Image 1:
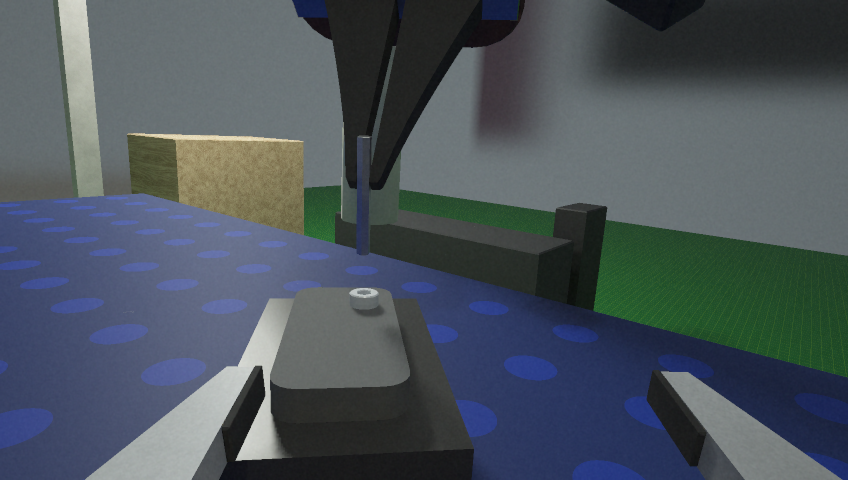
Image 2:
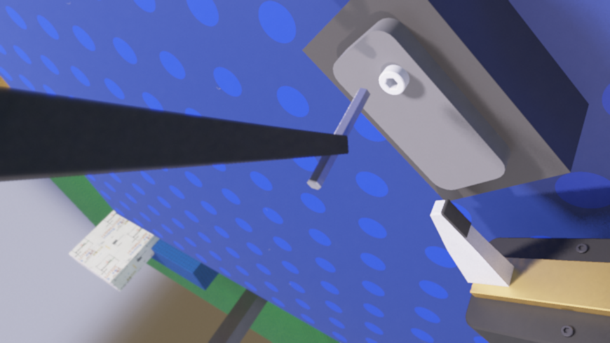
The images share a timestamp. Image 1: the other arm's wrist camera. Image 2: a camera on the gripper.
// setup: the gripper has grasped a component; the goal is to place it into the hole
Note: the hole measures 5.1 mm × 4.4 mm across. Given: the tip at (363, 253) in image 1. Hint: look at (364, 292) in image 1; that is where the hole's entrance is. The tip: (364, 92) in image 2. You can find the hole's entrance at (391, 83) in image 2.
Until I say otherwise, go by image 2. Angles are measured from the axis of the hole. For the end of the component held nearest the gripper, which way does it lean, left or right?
right

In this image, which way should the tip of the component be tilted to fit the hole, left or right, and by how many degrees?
Right, 6.8 degrees

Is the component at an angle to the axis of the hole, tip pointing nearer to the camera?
yes

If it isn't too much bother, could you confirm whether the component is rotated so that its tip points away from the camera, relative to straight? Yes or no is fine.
No

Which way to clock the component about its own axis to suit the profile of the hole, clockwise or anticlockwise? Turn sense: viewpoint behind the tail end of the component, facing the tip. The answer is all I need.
anticlockwise

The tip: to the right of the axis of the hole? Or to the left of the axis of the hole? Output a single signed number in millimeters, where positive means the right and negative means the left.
-6

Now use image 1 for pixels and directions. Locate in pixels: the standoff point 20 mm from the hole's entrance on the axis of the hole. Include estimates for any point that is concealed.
(365, 235)

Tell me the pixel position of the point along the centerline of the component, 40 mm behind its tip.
(364, 137)

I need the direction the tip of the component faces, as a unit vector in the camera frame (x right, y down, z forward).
[-0.05, 0.94, 0.34]

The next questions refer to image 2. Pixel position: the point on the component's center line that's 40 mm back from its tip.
(314, 184)

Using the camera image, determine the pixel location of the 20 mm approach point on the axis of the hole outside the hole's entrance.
(366, 118)

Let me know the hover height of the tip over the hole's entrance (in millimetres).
12 mm

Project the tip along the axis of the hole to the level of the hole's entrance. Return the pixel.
(379, 72)

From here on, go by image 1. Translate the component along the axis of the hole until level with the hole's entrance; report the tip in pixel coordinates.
(362, 286)
